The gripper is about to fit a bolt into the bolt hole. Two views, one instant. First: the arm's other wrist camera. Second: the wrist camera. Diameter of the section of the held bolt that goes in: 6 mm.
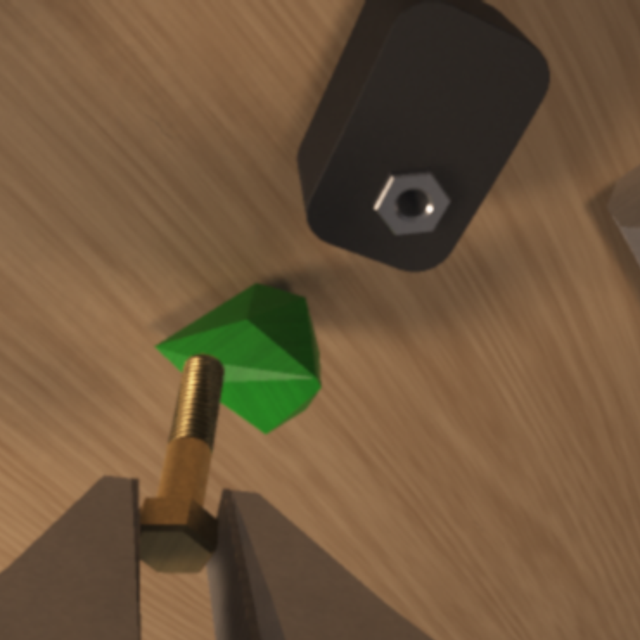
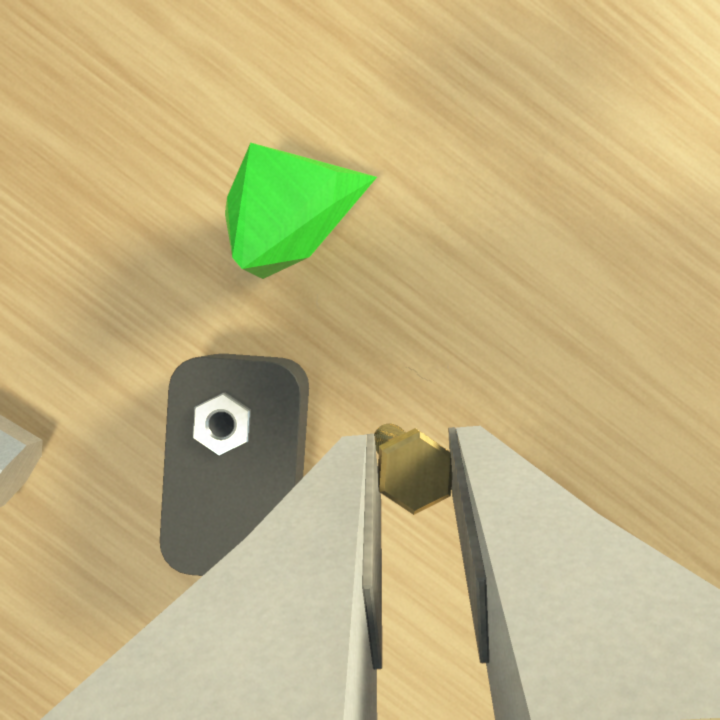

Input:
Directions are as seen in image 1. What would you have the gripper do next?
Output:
Tilt the bolt's rear end 4.9 degrees to the right, pivoting on its tip. Shift the bolt 39.4 mm to the right and 15.4 mm further from the camera. Then slide it straight in.
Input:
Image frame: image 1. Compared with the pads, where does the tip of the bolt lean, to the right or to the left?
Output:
Right
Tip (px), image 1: (204, 368)
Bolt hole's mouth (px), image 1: (413, 205)
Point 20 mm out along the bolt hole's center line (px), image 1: (433, 259)
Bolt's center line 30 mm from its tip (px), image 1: (172, 541)
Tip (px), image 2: (389, 439)
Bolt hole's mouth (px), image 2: (220, 424)
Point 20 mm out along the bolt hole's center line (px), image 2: (202, 436)
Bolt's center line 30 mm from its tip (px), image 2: (415, 471)
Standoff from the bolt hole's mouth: 58.4 mm
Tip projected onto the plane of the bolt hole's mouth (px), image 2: (382, 403)
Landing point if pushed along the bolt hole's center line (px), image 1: (211, 173)
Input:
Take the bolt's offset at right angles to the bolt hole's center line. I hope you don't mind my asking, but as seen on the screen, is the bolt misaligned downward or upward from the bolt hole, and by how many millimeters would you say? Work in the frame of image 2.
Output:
Upward, 5.6 mm
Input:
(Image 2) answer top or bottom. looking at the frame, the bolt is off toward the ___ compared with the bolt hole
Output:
top
